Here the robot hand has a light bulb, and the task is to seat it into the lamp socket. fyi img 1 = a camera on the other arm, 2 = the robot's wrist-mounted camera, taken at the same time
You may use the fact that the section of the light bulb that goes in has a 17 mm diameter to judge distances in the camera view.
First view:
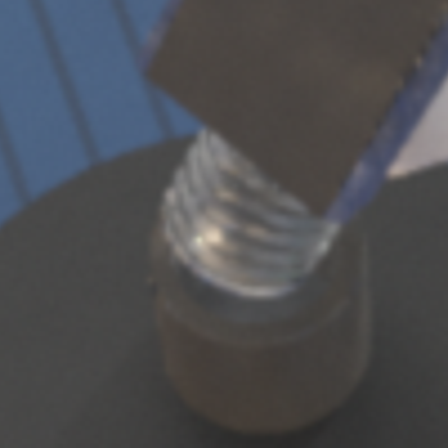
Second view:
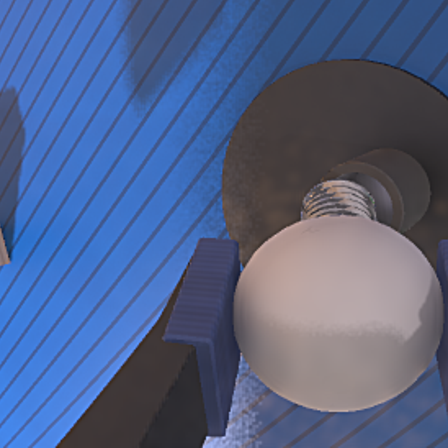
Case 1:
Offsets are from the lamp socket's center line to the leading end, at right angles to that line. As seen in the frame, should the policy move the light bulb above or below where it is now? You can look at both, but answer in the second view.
Below
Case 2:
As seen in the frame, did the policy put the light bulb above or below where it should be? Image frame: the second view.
Above
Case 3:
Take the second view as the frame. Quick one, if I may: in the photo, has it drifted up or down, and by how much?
Up, 0.8 mm
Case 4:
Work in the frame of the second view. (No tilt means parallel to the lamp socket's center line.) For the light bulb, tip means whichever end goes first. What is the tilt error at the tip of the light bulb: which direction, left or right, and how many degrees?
Left, 25°
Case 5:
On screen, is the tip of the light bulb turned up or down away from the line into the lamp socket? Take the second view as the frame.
up
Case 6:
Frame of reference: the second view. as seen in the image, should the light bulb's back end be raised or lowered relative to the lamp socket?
it should be raised.
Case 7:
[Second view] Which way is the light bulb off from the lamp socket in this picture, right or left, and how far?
Left, 2.5 mm
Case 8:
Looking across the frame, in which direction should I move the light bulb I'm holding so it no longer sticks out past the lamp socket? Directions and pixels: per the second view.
To the right.
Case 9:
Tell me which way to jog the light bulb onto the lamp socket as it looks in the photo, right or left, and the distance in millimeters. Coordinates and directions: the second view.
Right, 2.5 millimeters
